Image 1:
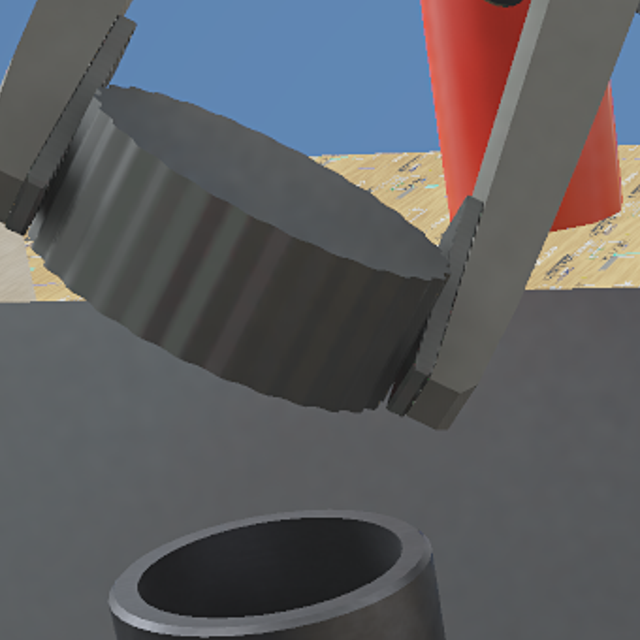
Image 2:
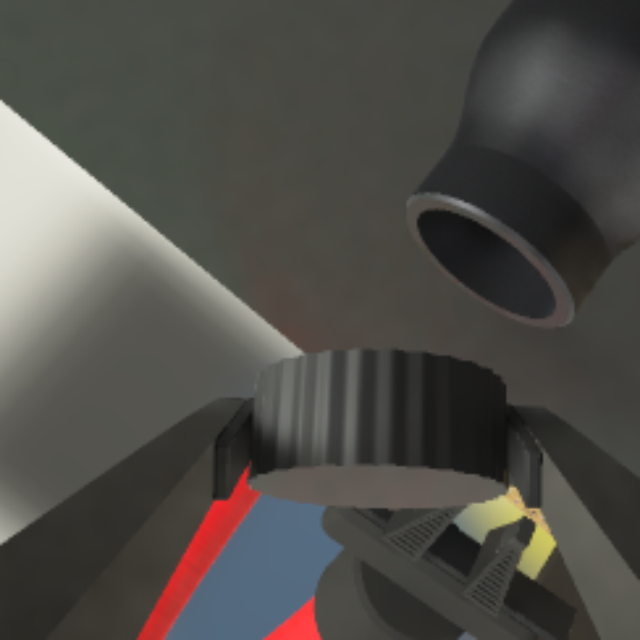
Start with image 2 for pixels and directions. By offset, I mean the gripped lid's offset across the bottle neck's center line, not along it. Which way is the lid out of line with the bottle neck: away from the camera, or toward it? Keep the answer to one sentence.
It is out of line toward the camera.

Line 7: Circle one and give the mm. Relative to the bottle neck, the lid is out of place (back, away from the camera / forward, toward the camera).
Forward, toward the camera, 2 mm

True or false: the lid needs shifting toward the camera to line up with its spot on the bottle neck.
False

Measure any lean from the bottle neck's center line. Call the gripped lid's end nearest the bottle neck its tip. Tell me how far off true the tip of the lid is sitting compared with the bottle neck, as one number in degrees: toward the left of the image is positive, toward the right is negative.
34.1°

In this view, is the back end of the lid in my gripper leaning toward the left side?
No

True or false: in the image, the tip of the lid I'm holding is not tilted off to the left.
False

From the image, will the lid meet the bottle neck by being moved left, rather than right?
No

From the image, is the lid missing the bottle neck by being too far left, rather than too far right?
Yes

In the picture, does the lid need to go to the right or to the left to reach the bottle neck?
It needs to go to the right.
